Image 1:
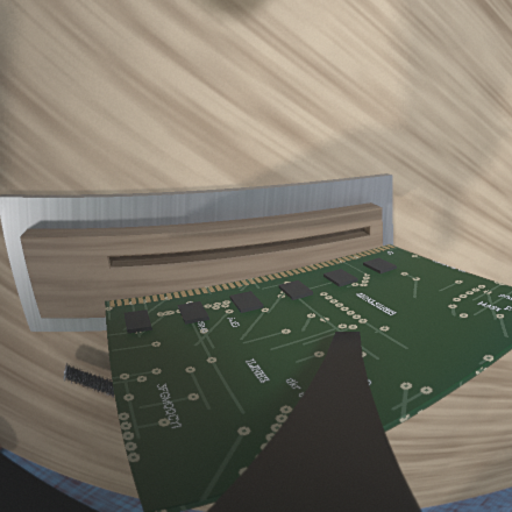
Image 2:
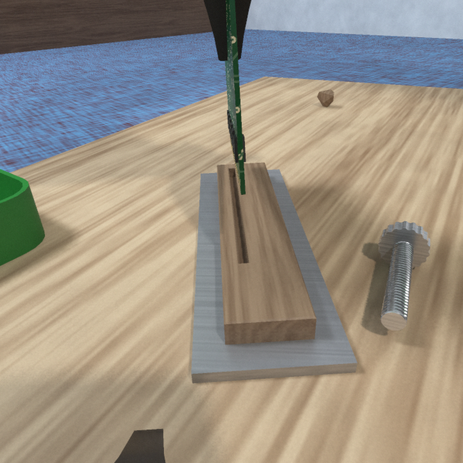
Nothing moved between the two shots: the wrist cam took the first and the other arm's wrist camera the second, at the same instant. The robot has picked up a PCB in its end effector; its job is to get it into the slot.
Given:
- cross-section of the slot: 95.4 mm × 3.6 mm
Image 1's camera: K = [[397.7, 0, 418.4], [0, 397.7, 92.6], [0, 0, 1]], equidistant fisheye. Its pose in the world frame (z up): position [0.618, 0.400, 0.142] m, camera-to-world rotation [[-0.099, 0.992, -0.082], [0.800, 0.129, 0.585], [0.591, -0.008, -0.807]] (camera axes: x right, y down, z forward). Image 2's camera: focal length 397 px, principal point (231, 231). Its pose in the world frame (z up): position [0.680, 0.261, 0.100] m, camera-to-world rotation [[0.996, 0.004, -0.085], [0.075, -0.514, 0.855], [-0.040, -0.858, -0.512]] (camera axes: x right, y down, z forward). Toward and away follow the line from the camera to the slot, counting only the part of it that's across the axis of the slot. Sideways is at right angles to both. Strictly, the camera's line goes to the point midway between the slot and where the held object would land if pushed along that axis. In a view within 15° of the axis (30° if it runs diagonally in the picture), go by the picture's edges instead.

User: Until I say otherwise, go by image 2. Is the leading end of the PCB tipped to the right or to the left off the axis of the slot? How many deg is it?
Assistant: right, 2 degrees
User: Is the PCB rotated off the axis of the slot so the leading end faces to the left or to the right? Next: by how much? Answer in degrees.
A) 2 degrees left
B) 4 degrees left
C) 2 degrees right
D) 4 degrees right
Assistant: C
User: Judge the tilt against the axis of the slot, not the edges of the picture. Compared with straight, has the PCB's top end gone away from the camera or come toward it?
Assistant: Away
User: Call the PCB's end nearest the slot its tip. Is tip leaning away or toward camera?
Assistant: toward
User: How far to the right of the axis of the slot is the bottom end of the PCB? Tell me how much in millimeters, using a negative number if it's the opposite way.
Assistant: 0
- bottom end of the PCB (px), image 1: (264, 277)
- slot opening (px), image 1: (248, 251)
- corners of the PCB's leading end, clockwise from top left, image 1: (113, 299), (384, 245), (384, 249), (114, 305)
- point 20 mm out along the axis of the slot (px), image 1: (263, 274)
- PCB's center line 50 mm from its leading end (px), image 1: (366, 363)
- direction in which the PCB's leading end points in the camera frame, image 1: [-0.68, 0.03, 0.73]
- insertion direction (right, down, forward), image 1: [-0.59, 0.01, 0.81]
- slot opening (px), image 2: (236, 204)
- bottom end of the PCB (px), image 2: (236, 161)
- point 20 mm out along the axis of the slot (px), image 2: (235, 165)
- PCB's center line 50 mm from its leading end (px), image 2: (228, 38)
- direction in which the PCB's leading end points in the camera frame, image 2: [0.07, 0.91, 0.40]
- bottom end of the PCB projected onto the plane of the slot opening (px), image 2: (237, 204)
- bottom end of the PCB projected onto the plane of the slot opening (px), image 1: (247, 252)
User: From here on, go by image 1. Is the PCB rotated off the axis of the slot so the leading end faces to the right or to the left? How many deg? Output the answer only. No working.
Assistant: left, 7 degrees
